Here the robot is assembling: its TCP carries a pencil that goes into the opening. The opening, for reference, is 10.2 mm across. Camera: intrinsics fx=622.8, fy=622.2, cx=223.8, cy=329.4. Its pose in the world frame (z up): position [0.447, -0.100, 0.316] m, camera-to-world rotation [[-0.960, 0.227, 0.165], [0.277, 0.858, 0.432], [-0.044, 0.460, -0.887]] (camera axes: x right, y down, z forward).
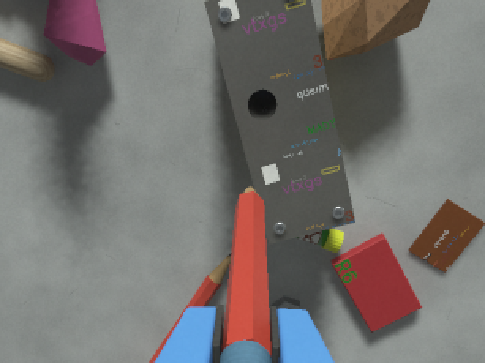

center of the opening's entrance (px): (262, 105)
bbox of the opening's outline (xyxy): [247, 89, 276, 120]
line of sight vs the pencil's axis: 15 degrees
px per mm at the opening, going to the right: 2.9
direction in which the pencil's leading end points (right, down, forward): [0.04, -0.46, 0.89]
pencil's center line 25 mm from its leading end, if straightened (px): (249, 207)
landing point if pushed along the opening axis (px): (250, 177)
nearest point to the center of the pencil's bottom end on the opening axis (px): (262, 111)
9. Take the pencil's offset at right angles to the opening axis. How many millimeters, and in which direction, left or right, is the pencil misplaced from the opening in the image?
3.6 mm, left
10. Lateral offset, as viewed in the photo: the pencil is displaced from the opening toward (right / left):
Left
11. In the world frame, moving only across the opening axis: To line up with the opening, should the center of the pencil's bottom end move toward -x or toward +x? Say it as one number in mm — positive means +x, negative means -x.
-10.5
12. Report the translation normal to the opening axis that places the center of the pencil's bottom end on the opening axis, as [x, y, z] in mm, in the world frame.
[-10.5, -23.2, 0.0]
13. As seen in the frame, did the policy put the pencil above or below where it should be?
Below
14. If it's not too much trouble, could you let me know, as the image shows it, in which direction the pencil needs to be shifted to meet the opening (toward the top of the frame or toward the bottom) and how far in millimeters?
Toward the top of the frame, 25.2 mm
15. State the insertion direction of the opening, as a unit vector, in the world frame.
[0.00, 0.00, -1.00]
